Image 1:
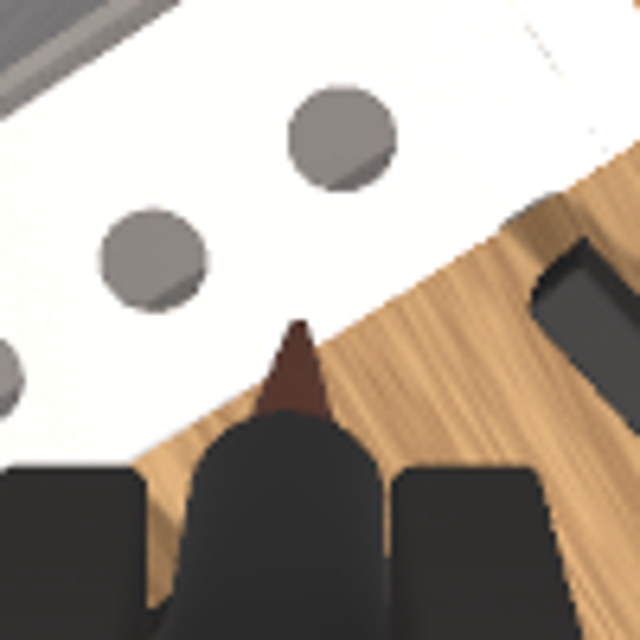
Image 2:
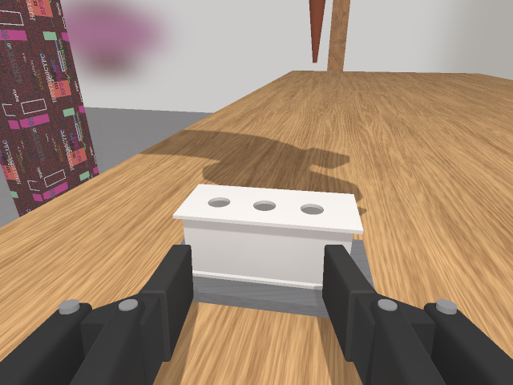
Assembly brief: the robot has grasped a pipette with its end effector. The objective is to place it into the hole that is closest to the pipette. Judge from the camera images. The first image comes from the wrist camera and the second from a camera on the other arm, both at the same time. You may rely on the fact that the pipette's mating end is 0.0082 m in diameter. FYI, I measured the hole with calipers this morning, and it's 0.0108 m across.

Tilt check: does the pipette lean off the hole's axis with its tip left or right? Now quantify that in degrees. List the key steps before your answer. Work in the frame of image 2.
Tip at (314, 62)
10 mm back along its center line: (315, 34)
If it were straight, that would be at (316, 34)
The difference has a component of 0.9 px left
At about 2.66 px/mm, that's 0.9 / 2.66 = 0.3 mm
Its rear end leans asin(0.3 / 10) = 2° that way, so its tip points right
=> Right, 2°
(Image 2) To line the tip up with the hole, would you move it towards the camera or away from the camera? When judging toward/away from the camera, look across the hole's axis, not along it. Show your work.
Image 2: tip at (314, 62), hole at (312, 209)
Image 1: tip at (298, 329), hole at (341, 139)
Let g be the gap along the axis, d the offset away from image 2's camera, and s the offset to the right in image 2
s ≈ -3.5 mm
In image 2 it looks 57.5 mm out along the axis: 0.89 g + 0.46 d + 0.01 s = 57.5
In image 1 it looks 13.5 mm out along the axis: 0.24 g - 0.87 d - 0.42 s = 13.5
Solving: g = 62.8 mm, d = 3.5 mm
=> Towards
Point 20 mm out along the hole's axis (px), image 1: (348, 193)
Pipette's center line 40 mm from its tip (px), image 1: (283, 551)
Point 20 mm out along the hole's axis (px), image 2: (315, 168)
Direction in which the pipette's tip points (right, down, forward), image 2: [0.03, 0.91, 0.41]
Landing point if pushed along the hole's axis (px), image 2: (304, 204)
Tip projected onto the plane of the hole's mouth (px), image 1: (291, 126)
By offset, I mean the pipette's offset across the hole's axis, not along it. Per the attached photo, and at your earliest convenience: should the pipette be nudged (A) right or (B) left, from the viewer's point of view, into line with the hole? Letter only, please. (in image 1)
A
